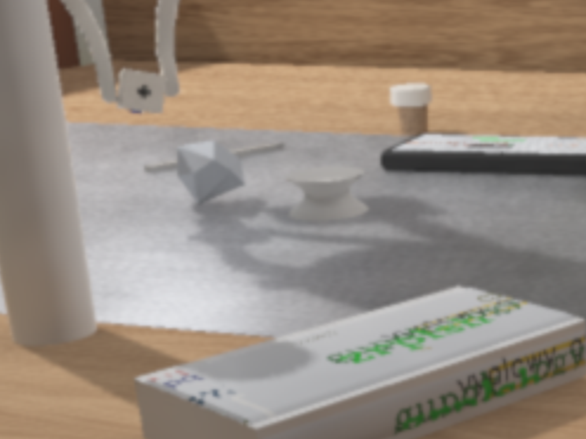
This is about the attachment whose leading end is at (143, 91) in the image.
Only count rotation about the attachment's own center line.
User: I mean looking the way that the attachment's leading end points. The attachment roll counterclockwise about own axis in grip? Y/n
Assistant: Yes
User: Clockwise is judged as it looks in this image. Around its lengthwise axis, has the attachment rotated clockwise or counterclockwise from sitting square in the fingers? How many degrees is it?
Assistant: Clockwise, 15°
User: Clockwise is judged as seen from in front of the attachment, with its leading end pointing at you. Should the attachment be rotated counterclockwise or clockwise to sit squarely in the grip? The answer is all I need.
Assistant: Counterclockwise
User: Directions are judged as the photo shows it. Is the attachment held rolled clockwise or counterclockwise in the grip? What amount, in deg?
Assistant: Clockwise, 15°
